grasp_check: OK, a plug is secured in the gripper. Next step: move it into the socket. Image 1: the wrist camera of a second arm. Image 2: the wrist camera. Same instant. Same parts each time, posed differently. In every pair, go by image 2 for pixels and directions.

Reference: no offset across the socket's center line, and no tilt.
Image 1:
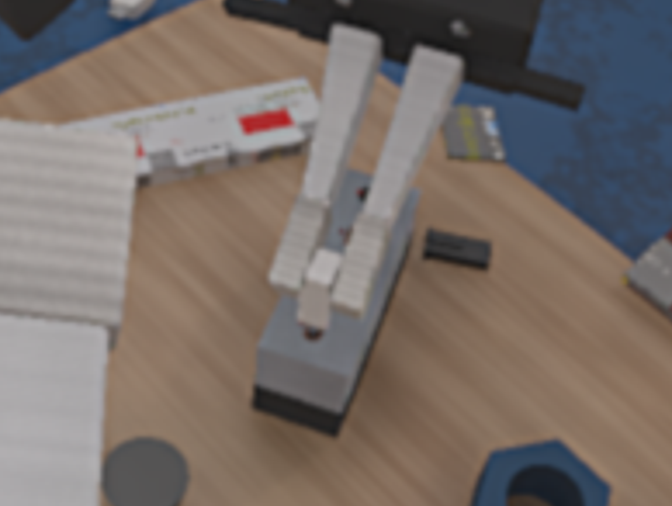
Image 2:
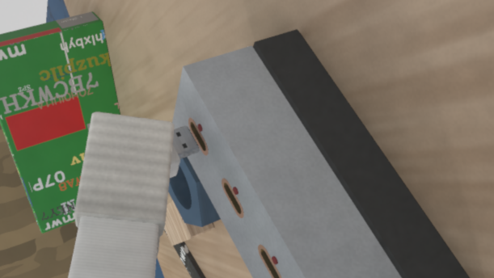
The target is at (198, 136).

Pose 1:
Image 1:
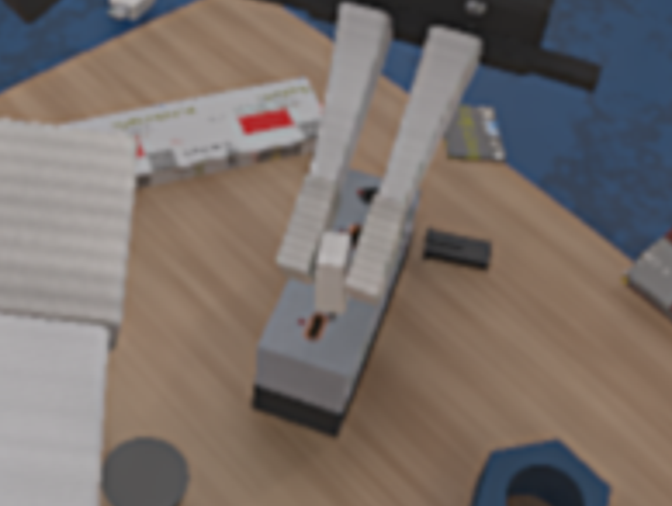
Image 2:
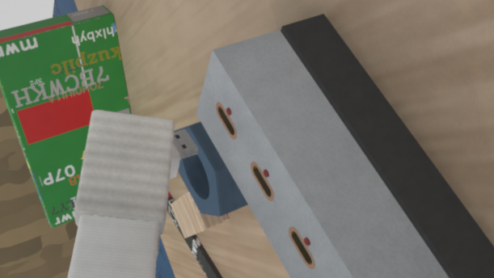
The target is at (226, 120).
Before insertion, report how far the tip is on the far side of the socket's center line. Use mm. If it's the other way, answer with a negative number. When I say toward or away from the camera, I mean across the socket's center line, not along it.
3.7
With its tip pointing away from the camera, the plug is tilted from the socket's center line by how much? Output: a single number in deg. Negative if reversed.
5
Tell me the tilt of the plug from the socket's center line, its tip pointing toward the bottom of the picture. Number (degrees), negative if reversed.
2
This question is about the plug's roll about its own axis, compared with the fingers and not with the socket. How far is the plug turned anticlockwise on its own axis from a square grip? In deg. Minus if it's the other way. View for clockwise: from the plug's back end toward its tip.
10
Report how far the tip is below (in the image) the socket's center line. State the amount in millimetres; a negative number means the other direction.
2.0
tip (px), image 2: (191, 141)
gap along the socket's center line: 9.7 mm

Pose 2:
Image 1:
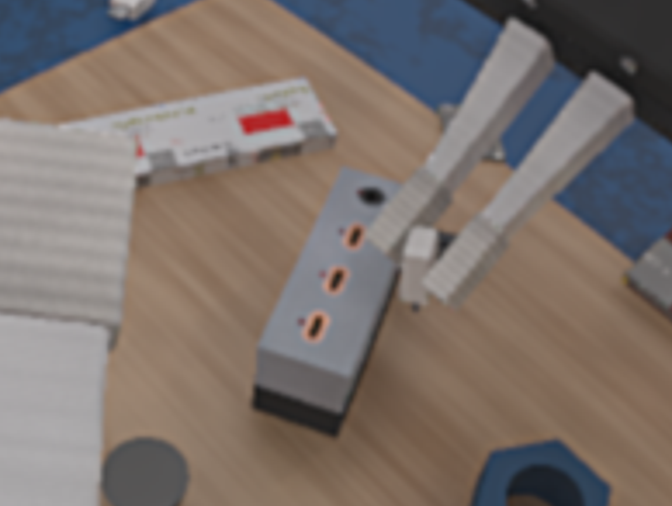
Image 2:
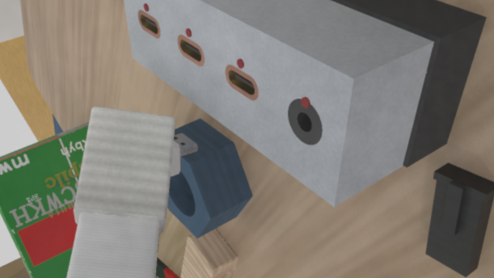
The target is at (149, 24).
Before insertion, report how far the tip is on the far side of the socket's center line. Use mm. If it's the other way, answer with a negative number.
-1.8
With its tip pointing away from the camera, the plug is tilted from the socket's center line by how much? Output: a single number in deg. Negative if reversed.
4
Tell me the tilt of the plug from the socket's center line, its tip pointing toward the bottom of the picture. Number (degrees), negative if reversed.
6
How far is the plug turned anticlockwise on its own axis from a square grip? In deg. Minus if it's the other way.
29
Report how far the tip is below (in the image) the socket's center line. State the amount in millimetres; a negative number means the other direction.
31.8
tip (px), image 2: (189, 141)
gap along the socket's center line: 2.2 mm

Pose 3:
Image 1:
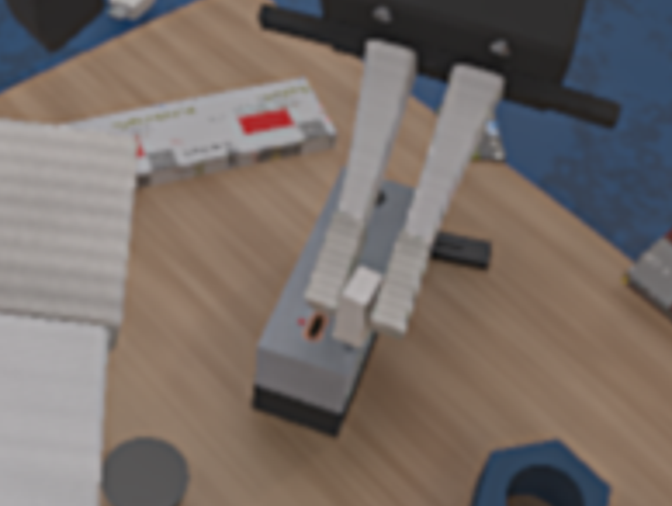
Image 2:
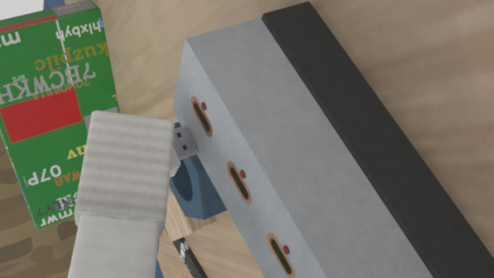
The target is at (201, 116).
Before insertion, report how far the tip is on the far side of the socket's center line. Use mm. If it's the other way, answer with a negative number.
10.8
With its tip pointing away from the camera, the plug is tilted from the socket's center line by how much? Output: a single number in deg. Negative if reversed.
1
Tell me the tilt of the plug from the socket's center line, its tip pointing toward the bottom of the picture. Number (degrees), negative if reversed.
1
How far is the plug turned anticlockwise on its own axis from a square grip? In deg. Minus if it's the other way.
-8
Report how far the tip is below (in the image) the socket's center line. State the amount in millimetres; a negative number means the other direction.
4.6
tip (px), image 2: (192, 139)
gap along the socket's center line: 0.2 mm
